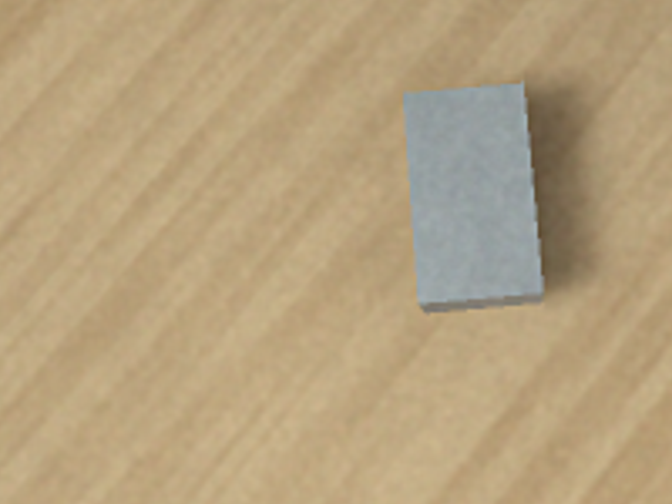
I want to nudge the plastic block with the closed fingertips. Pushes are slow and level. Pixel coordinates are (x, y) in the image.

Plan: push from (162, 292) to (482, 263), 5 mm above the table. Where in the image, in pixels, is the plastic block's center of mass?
(473, 199)

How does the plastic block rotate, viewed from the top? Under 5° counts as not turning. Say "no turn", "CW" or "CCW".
CCW
